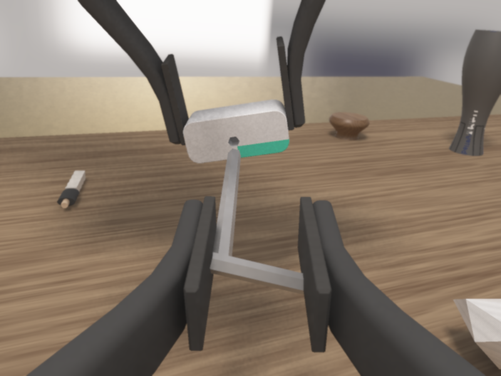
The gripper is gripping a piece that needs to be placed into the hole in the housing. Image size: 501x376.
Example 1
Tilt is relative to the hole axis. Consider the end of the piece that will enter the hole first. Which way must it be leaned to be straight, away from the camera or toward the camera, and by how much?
Away from the camera, 2°
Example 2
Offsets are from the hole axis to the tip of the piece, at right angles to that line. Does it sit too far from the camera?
No.
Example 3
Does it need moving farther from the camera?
Yes.
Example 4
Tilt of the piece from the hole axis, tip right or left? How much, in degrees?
1 degree left
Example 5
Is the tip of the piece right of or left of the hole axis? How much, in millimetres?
1 mm right
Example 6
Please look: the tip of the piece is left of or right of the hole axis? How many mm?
1 mm right
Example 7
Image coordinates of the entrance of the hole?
(233, 141)
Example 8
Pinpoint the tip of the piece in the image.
(234, 154)
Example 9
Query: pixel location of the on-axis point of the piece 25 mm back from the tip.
(229, 191)
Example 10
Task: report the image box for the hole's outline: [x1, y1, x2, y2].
[228, 136, 239, 147]
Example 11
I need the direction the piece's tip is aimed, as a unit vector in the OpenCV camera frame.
[0.02, -0.45, 0.89]
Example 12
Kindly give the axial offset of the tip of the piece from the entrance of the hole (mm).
24
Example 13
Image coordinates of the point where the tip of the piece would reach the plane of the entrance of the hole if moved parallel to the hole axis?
(238, 131)
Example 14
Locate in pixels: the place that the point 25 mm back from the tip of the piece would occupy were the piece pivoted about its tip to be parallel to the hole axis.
(228, 187)
